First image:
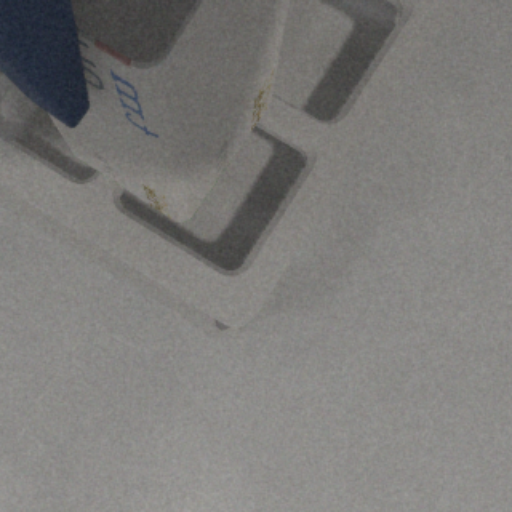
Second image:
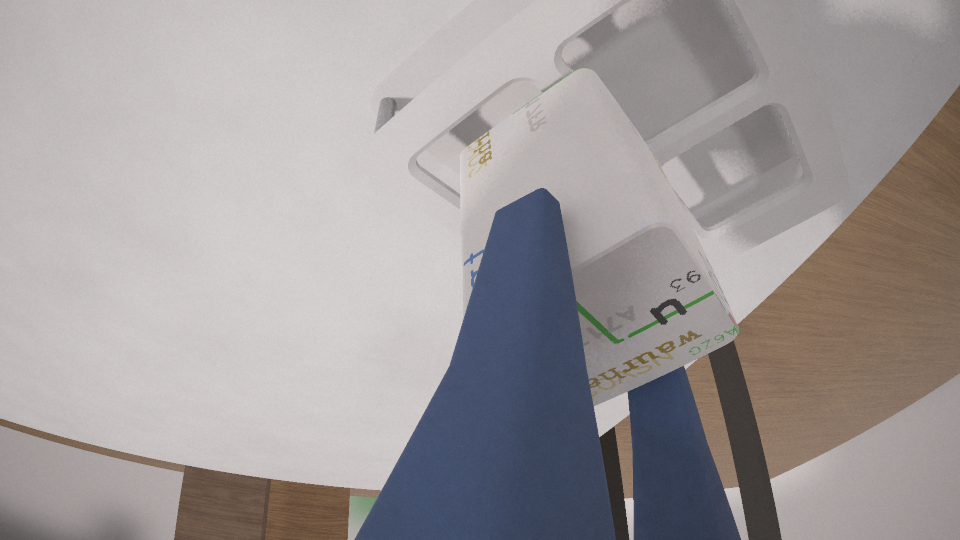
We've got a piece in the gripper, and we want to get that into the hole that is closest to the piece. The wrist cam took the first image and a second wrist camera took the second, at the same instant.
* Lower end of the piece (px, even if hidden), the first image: (167,124)
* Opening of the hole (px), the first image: (213,175)
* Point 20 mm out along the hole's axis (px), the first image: (224,128)
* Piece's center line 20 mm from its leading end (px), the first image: (155,63)
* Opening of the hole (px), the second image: (514,167)
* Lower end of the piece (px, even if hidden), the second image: (564,162)
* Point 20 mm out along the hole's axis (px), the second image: (520,223)
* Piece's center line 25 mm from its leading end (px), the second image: (585,231)
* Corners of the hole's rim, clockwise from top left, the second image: (408,166), (524,78), (614,170), (506,235)
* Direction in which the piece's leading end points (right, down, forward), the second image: [-0.04, -0.71, 0.70]
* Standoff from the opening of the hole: 9.4 mm
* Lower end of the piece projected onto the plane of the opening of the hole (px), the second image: (559,138)
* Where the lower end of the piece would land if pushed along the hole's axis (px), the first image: (167,146)
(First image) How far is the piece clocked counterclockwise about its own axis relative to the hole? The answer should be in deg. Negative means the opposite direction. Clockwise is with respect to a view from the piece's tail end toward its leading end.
-3
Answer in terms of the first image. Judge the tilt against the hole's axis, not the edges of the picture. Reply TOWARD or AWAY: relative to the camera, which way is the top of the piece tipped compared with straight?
TOWARD
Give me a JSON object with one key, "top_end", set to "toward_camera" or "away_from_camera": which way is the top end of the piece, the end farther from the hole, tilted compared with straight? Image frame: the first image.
{"top_end": "toward_camera"}
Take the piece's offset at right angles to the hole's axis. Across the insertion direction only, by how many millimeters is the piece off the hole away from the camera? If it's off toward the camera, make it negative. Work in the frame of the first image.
+6.6 mm
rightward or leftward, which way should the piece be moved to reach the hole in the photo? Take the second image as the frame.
leftward
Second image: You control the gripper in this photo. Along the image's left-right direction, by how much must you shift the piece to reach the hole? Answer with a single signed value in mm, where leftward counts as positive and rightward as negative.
+12.7 mm
